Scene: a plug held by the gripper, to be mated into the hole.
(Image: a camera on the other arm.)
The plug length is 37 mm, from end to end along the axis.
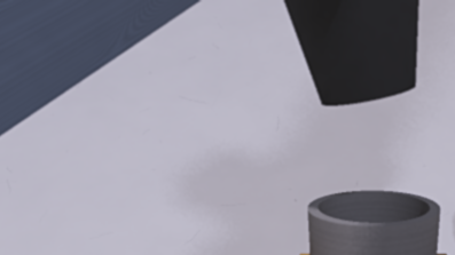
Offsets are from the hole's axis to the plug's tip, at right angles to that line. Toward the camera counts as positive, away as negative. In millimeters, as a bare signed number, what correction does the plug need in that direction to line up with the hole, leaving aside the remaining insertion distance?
-4.2

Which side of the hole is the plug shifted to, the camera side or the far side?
The camera side, 4.2 mm.

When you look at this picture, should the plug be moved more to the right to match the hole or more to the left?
right

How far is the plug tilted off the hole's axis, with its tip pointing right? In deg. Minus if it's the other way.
10

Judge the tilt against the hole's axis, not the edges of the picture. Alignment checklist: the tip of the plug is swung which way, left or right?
right

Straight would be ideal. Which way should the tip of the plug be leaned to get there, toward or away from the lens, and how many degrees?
Toward the lens, 5°

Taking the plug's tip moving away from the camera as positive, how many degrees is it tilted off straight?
5°
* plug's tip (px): (368,94)
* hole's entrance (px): (373,206)
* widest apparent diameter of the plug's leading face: 96 px
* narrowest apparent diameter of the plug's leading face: 13 px
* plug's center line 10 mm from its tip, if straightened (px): (368,32)
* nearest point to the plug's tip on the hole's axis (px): (375,93)
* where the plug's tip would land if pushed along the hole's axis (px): (367,211)
